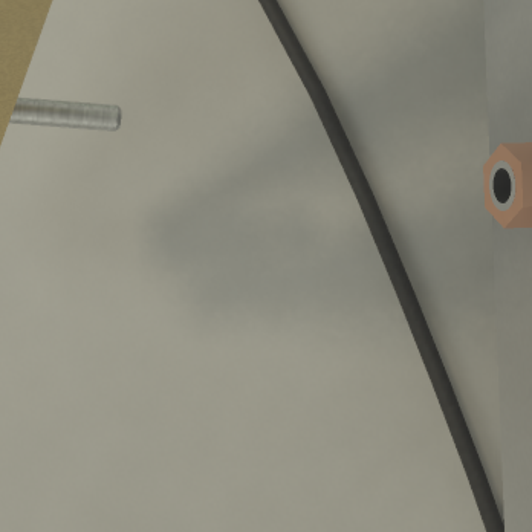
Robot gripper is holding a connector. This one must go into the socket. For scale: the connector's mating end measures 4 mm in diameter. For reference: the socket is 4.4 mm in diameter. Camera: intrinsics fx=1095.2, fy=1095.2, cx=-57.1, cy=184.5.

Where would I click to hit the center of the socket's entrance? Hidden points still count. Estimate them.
(502, 185)

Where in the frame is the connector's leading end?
(120, 118)

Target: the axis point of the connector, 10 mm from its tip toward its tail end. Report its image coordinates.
(53, 113)

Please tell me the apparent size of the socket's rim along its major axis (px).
35

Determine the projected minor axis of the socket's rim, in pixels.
18

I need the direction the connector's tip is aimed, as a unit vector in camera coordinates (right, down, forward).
[0.99, 0.08, -0.09]

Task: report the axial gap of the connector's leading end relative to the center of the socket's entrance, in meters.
0.0431

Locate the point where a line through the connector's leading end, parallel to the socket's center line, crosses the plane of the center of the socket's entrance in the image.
(409, 110)

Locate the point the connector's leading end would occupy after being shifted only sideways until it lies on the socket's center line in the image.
(158, 195)

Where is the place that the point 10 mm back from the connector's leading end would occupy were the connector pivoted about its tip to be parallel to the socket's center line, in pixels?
(53, 120)

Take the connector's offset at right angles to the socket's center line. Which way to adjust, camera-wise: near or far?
Near.

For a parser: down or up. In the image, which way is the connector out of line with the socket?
up

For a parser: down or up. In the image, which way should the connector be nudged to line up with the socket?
down

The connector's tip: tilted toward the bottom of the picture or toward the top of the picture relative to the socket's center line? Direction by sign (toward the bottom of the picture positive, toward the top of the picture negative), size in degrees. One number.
6

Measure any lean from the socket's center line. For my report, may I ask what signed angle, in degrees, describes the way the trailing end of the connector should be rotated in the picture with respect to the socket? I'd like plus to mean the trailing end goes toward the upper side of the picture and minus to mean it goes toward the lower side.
-6°

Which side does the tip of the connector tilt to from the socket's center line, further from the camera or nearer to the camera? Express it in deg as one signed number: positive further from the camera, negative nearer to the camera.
-6

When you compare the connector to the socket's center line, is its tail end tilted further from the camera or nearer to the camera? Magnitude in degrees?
6° further
